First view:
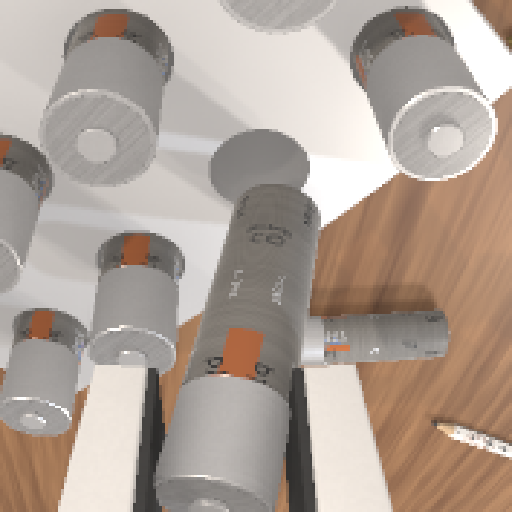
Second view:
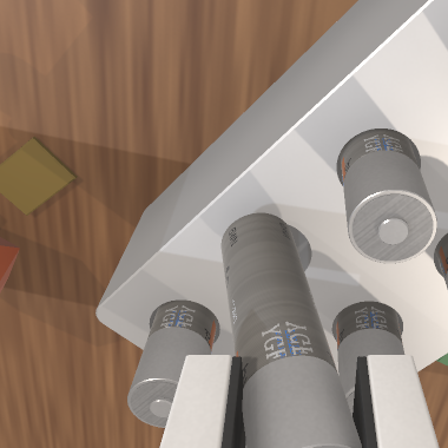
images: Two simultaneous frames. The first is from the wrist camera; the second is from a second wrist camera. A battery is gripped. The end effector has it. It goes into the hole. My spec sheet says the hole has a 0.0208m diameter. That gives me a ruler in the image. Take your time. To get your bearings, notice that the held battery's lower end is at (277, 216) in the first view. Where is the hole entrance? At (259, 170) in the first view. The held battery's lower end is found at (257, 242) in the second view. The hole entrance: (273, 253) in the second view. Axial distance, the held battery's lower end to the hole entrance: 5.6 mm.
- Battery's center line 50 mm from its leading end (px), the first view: (231, 422)
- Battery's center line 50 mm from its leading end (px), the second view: (294, 405)
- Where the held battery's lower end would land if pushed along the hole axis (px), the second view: (258, 229)
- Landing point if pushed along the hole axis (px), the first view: (275, 199)
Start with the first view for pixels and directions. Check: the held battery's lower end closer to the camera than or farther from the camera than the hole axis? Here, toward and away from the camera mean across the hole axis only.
Farther
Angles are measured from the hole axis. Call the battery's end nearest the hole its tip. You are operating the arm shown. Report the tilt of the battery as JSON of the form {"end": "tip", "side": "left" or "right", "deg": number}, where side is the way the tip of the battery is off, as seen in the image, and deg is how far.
{"end": "tip", "side": "right", "deg": 12}
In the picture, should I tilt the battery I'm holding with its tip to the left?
Yes
